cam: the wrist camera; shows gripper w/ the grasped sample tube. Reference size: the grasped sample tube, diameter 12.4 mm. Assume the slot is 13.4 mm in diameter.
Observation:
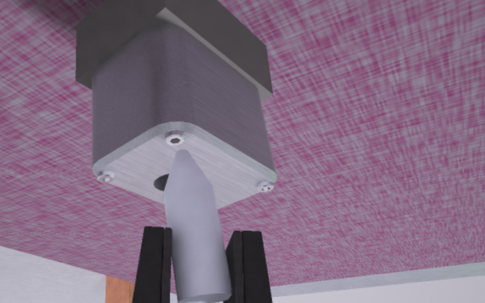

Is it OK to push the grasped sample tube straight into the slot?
No. Tilt the grasped sample tube's rear end 3° to the left and 2° toward the viewer, pivoting on its tip. Move the grasped sample tube 3 mm to the left and 31 mm away from the viewer. Then guide it straight in.
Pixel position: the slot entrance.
(174, 182)
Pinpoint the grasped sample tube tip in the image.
(181, 152)
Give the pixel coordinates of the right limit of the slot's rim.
(194, 180)
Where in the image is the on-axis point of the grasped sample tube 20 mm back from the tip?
(193, 225)
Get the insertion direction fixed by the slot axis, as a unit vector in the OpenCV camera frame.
[-0.06, -0.89, 0.45]
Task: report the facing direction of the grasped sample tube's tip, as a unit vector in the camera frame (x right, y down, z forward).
[-0.11, -0.90, 0.42]
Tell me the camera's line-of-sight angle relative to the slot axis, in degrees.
63°
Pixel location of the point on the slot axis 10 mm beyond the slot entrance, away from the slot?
(176, 210)
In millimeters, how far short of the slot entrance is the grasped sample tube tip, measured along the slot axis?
7 mm
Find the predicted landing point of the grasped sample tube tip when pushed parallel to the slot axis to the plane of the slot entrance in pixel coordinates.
(179, 129)
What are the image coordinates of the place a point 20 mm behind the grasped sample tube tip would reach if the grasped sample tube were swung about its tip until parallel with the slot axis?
(189, 224)
